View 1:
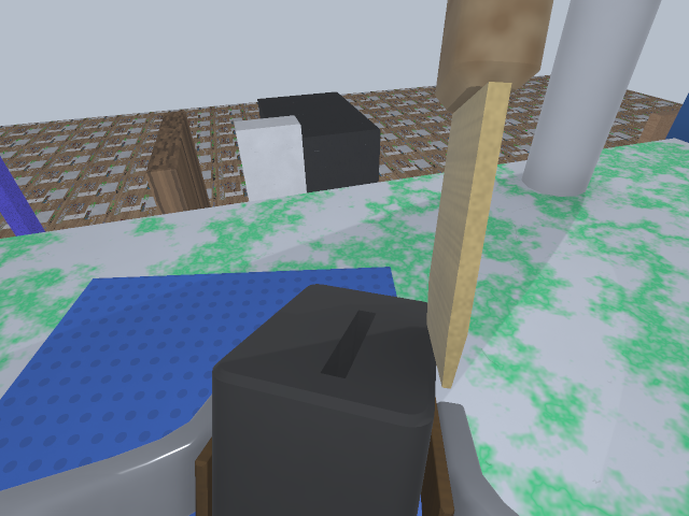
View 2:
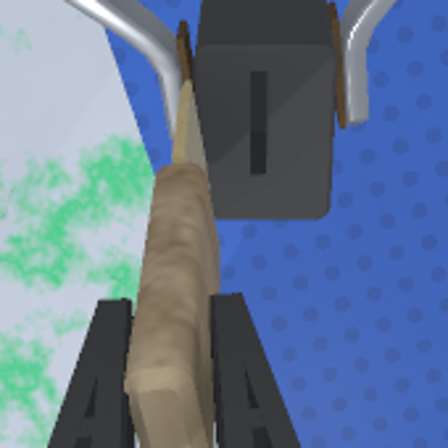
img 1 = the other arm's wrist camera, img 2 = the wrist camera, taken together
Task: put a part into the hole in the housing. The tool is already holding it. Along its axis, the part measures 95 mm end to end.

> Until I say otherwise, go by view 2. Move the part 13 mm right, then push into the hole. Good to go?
Not yet. Twist the part 7.7° clockwise, as seen from its back end. Then make that move, and slide it straight in.
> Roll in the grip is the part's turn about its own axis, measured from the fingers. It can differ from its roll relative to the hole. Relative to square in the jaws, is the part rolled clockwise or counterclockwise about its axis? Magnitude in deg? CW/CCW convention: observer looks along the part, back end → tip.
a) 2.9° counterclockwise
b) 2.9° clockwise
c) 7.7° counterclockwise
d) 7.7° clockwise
c
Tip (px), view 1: x=436, y=350
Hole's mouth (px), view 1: x=353, y=337
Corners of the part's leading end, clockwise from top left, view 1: x=426, y=323, x=432, y=323, x=451, y=388, x=441, y=387
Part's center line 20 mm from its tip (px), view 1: x=456, y=221
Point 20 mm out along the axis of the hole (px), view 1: x=365, y=216
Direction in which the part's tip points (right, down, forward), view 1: [-0.08, 0.97, 0.24]
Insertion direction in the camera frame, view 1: [-0.09, 0.96, 0.25]
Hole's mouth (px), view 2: x=258, y=124
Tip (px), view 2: x=196, y=125
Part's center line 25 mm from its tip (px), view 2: x=191, y=182
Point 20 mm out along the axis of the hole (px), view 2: x=259, y=168
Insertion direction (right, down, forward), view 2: [0.01, -0.57, 0.82]
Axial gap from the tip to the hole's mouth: 1 mm
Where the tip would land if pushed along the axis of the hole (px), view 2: x=196, y=123
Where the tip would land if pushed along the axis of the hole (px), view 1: x=435, y=355
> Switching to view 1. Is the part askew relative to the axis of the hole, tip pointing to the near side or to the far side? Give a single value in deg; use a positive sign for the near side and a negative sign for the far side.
0.4
